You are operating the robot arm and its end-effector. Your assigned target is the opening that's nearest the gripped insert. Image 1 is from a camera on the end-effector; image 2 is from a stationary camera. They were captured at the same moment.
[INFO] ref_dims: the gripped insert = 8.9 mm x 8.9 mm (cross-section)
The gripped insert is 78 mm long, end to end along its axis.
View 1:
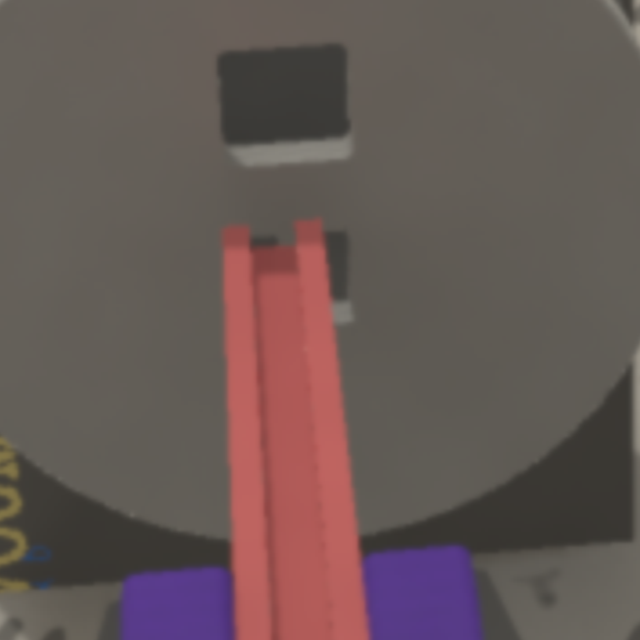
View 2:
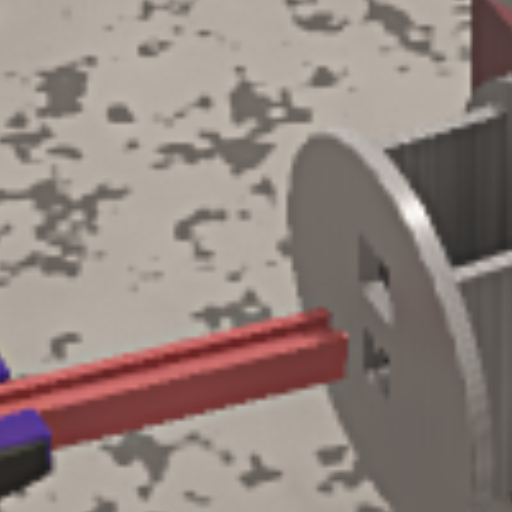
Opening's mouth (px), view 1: [296, 280]
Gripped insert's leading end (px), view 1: [275, 264]
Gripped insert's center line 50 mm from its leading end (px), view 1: [298, 576]
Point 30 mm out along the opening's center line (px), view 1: [314, 472]
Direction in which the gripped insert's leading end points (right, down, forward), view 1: [-0.06, -0.34, 0.94]
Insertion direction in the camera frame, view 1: [-0.07, -0.41, 0.91]
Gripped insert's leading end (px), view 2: [337, 342]
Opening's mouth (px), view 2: [376, 364]
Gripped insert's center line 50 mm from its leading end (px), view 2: [63, 408]
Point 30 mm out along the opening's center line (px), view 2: [217, 416]
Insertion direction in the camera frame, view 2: [0.87, -0.35, 0.34]
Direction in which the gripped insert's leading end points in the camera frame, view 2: [0.87, -0.29, 0.40]
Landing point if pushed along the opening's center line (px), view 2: [371, 331]
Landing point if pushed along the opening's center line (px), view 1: [272, 228]
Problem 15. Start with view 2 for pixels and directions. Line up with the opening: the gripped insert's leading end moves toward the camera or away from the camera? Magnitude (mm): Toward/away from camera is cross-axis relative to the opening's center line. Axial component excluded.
Away, 2.6 mm
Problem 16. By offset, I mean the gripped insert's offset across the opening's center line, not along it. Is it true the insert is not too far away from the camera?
Yes
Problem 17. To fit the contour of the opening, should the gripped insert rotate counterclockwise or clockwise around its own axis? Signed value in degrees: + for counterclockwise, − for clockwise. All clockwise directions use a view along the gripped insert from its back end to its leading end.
-1
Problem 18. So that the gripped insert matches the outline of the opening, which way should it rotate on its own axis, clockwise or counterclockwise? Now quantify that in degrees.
Clockwise, 1 degree
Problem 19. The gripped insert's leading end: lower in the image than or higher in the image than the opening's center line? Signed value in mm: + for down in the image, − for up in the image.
-5.6
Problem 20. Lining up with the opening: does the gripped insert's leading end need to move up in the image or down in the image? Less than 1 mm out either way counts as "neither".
Down
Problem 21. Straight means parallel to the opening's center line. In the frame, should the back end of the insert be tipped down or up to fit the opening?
down
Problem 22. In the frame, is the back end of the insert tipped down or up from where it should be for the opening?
up
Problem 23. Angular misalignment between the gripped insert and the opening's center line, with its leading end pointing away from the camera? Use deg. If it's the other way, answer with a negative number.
+3
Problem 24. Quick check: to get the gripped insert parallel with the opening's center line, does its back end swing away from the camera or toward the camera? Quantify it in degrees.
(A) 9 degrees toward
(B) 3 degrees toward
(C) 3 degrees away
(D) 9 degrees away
C
